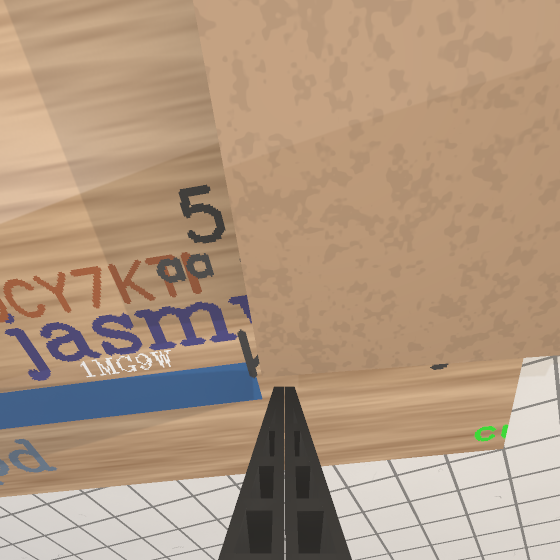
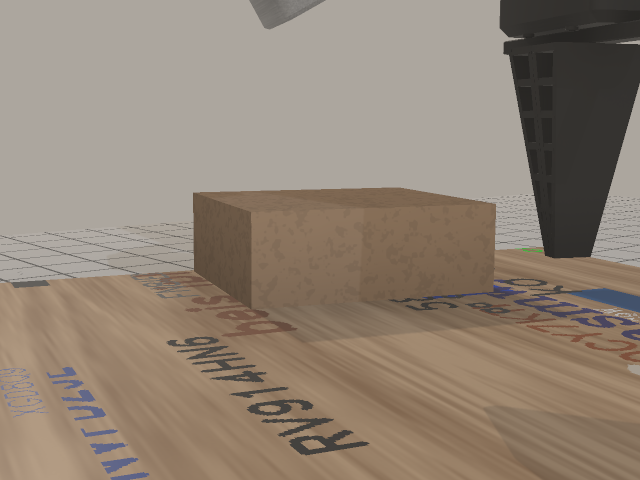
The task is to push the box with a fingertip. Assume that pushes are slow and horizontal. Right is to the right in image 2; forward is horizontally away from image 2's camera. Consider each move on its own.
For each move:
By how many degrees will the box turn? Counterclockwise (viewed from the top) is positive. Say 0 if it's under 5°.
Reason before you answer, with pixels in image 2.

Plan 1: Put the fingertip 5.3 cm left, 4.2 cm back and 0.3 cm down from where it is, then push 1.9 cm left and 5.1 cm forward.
Center of mass: (335, 239)
Path: (454, 279) to (393, 257)
Looking along the push, its line passes 2.4 cm right of the center of mass.
Pushing on the right turns it counterclockwise.
Answer: 18

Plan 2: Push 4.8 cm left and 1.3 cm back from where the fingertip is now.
Center of mass: (335, 239)
Path: (567, 256) to (457, 260)
Looking along the push, its line passes 3.2 cm left of the center of mass.
Pushing on the left turns it clockwise.
Answer: -11
